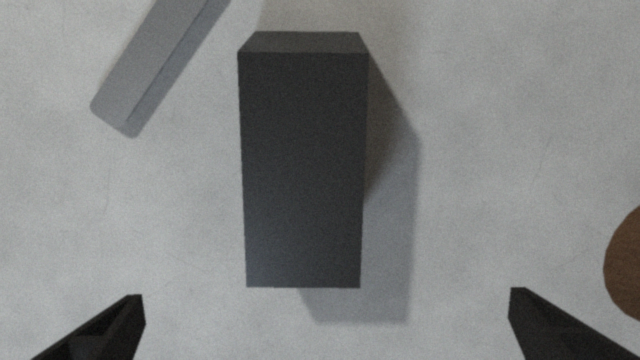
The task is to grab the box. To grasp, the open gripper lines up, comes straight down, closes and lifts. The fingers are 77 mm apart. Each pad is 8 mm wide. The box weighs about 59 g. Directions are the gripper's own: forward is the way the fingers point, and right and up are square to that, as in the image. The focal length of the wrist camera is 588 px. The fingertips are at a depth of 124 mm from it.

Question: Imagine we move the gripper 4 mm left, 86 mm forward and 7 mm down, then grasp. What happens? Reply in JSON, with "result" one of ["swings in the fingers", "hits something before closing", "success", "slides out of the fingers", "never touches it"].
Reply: {"result": "never touches it"}

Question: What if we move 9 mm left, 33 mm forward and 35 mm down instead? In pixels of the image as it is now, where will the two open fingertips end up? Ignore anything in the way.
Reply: (160, 349) and (431, 344)

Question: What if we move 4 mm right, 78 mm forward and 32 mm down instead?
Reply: (228, 263) and (445, 259)

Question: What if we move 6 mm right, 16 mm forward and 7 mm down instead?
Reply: (192, 296) and (512, 290)

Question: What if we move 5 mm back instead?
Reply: (136, 323) and (516, 316)
